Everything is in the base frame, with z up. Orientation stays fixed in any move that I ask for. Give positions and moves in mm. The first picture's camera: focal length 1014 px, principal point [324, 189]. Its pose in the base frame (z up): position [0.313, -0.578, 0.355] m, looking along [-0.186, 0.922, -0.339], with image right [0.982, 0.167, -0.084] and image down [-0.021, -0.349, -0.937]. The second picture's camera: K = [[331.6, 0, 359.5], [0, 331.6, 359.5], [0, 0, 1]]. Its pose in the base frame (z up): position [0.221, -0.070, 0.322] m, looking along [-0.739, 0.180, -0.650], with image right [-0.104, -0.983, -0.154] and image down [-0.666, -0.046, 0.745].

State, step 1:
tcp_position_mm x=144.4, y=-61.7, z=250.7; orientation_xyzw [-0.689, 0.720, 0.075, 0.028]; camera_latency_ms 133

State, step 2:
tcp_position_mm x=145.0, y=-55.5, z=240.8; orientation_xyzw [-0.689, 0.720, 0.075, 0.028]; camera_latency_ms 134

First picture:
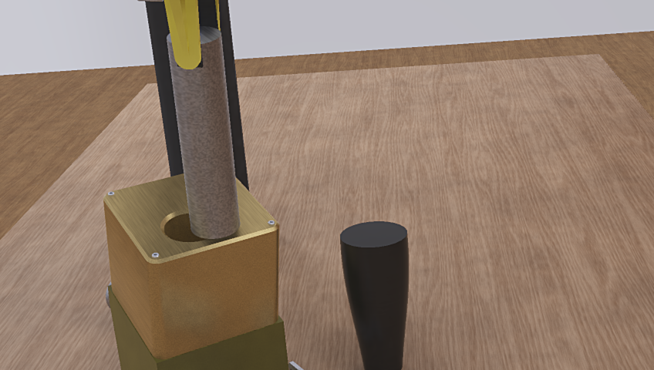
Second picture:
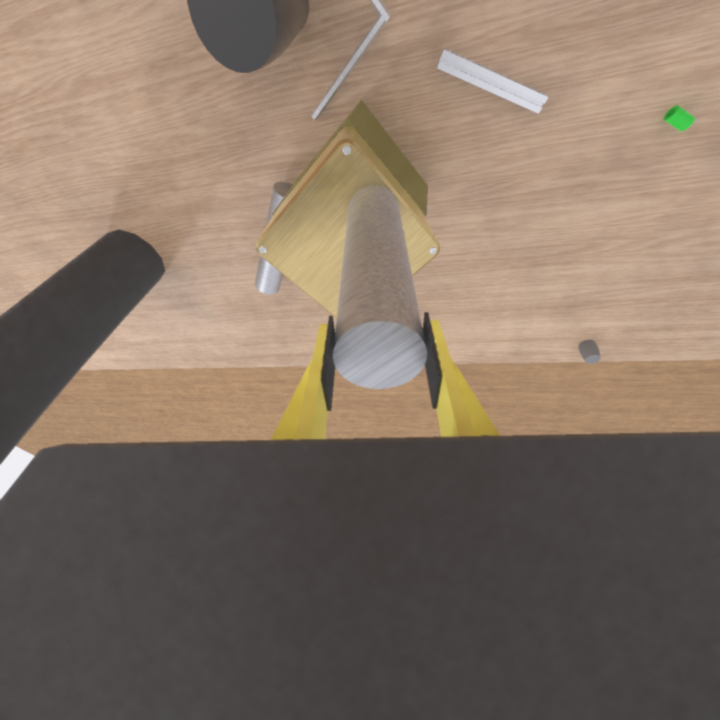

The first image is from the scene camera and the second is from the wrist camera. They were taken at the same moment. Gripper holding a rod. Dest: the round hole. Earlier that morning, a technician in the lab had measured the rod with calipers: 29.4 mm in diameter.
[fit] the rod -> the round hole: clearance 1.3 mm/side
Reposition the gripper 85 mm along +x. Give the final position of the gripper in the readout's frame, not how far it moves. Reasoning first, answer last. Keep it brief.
Now at x=145.0, y=-55.5, z=240.8
Move by x=85.0, y=0.0, z=0.0
x: 145.0 + 85.0 = 230.0
y: -55.5 + 0.0 = -55.5
z: 240.8 + 0.0 = 240.8
Answer: x=230.0, y=-55.5, z=240.8
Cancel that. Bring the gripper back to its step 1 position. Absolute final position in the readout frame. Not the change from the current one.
x=144.4, y=-61.7, z=250.7
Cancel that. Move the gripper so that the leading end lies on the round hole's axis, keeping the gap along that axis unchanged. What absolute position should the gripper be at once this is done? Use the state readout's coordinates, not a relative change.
x=129.8, y=-55.7, z=243.1
